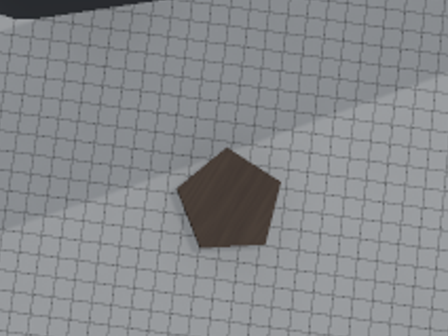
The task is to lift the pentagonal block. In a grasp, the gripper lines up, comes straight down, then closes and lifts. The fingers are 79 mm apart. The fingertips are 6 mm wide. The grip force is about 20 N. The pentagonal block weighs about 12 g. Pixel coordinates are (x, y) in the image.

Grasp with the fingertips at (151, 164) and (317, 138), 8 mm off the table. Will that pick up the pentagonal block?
No.
